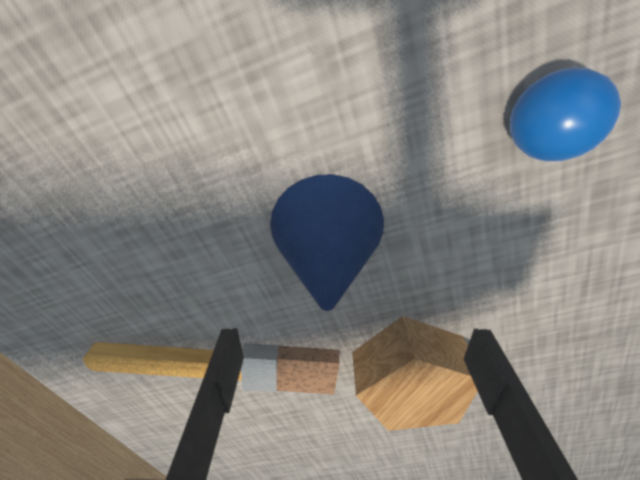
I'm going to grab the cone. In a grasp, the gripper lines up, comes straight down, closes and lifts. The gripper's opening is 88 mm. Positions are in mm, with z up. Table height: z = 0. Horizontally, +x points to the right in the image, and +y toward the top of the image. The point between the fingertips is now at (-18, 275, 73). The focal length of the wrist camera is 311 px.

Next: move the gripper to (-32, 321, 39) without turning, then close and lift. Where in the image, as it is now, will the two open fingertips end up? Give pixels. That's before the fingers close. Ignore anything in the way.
(212, 199) and (429, 197)

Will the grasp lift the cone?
No
